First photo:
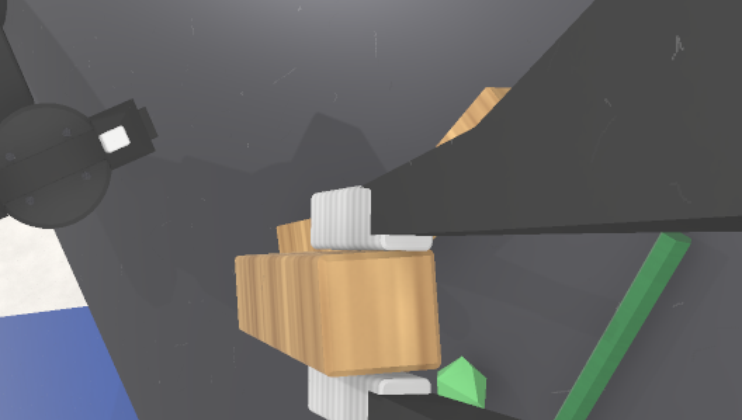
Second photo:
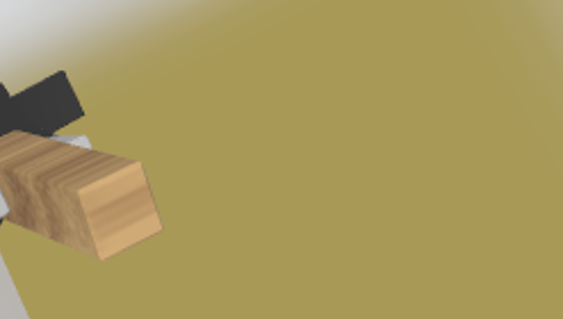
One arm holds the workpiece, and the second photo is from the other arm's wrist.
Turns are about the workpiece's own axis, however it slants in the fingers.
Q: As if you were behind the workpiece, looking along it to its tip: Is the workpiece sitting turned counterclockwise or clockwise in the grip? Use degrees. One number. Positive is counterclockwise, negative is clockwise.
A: 4
